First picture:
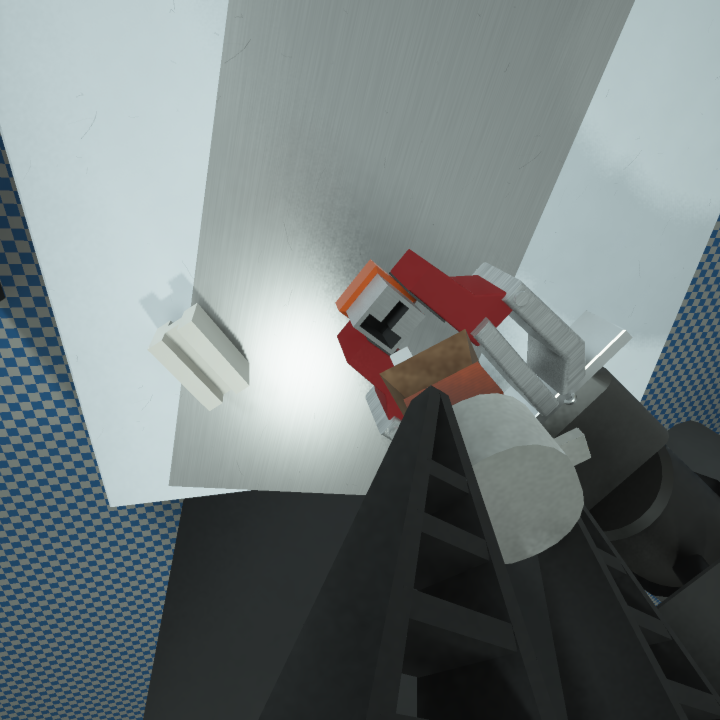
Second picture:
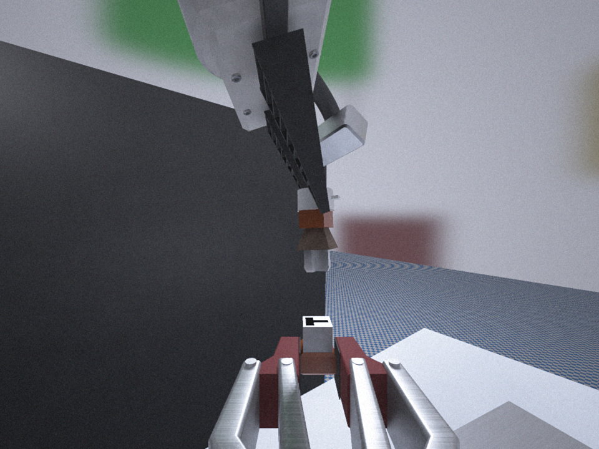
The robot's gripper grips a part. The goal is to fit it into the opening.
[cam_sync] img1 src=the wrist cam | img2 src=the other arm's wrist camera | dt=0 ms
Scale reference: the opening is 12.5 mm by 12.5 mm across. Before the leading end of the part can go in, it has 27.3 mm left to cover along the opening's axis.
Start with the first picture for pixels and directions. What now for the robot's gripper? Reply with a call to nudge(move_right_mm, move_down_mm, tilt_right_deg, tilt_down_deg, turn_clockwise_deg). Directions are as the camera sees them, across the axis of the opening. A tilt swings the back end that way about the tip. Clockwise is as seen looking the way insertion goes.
nudge(-0.8, 0.8, 3, -1, -22)
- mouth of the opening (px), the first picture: [389, 321]
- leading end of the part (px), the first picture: [423, 360]
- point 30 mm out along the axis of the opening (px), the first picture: [423, 369]
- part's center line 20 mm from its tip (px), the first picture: [453, 409]
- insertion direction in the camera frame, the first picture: [-0.18, -0.43, 0.88]
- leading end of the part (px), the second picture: [318, 270]
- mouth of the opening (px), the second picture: [316, 321]
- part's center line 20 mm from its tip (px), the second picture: [317, 234]
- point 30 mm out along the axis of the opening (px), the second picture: [316, 265]
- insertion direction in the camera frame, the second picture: [0.00, 1.00, -0.03]
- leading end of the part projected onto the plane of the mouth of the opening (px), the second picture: [319, 321]
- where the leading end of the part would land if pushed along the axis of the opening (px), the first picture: [392, 318]
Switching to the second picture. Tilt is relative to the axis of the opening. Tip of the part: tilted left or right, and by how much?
Right by 2°
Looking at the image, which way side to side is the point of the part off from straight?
Right
